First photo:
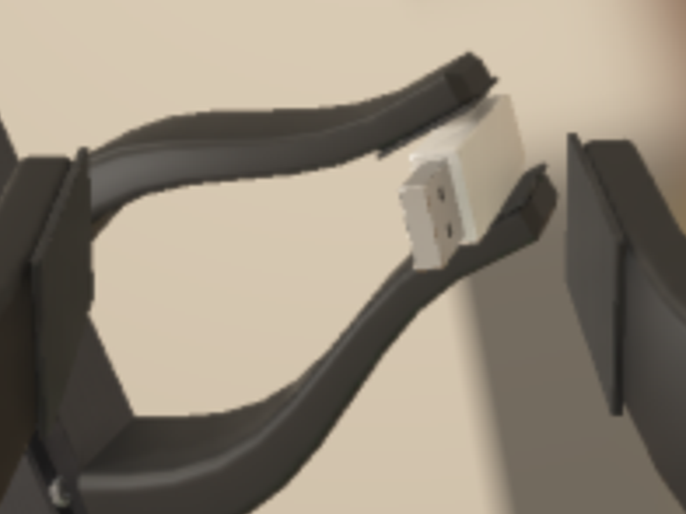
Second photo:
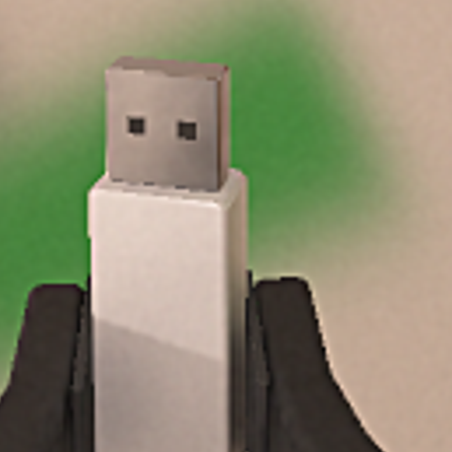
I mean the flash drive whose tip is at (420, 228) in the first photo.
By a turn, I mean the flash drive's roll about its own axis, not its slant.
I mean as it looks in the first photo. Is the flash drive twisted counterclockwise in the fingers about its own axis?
No
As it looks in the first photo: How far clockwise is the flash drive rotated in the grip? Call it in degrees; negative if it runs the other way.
18
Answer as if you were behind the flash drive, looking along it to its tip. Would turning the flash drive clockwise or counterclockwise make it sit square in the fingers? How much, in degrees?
18° clockwise
